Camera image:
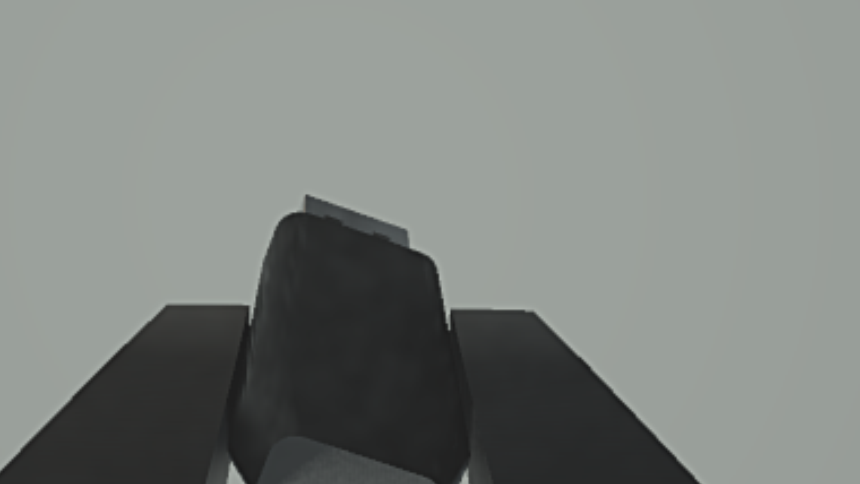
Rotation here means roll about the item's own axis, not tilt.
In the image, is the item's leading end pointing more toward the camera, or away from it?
Away
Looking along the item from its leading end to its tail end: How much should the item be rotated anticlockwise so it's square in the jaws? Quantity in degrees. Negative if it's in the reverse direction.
-19
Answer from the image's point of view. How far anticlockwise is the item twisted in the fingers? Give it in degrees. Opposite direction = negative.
-19
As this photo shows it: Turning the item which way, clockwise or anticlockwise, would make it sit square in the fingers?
Anticlockwise
